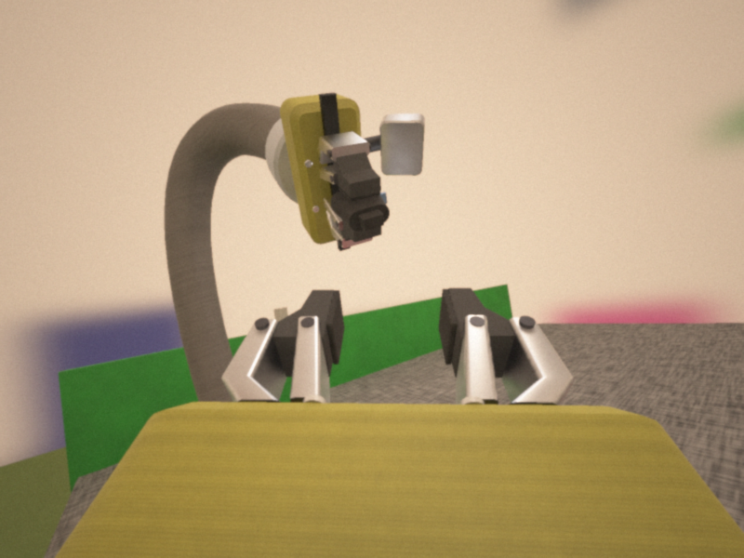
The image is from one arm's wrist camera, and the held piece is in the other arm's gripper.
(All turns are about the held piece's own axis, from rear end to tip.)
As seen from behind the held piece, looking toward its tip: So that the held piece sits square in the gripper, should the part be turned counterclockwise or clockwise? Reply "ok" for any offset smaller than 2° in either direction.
counterclockwise

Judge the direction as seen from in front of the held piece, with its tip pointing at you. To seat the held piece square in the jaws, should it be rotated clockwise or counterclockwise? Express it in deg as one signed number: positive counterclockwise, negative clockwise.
-6
